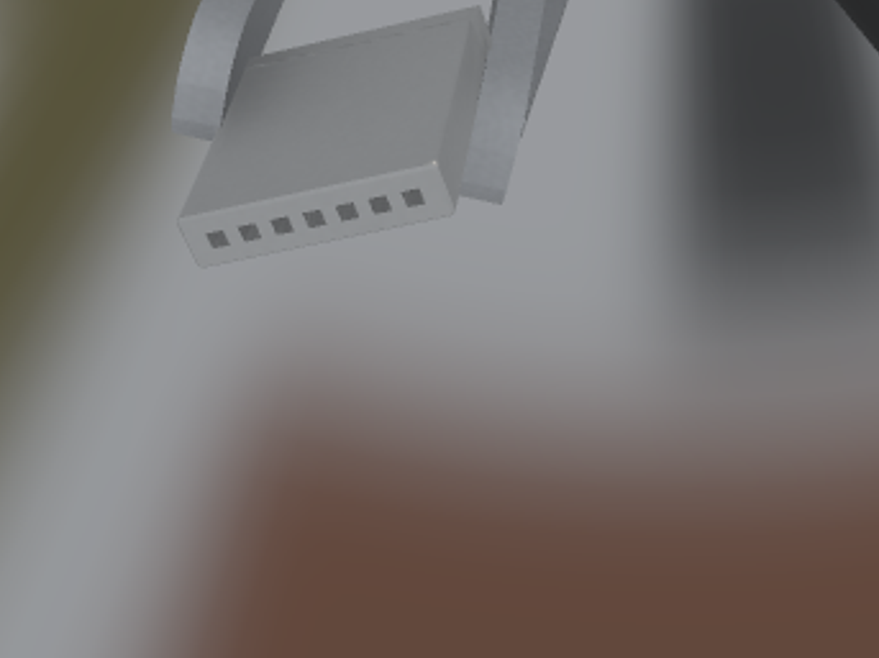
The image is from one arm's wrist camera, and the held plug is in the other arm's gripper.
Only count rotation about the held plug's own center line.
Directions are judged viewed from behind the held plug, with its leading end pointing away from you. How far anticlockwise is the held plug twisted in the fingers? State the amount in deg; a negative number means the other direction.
-30
